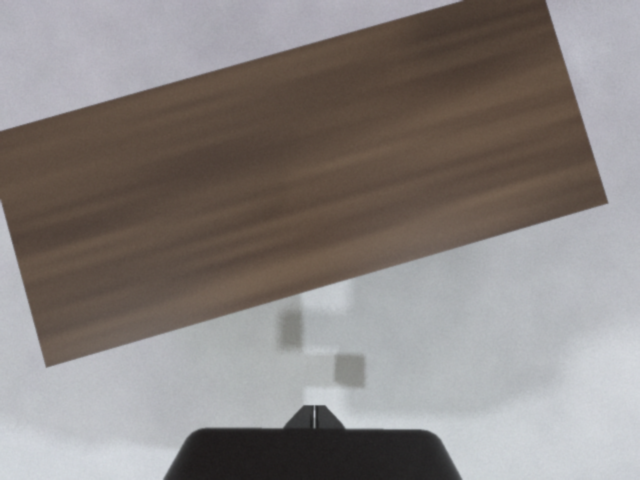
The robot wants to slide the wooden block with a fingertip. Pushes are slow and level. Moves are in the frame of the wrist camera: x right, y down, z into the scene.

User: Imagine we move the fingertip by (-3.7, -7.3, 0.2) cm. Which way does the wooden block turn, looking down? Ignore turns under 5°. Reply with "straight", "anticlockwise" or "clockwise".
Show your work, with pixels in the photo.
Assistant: The push goes from (314, 418) to (206, 205).
In the photo, it goes mostly up.
The center of mass is at (302, 192). Projected to the push's height, it's at (303, 196).
The push's line passes left of the center of mass.
Pushing up, left of the center of mass, turns it clockwise.
Answer: clockwise

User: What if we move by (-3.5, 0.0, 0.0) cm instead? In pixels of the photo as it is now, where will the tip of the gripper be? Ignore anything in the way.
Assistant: (212, 418)

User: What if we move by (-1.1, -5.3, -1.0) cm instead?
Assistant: (279, 264)
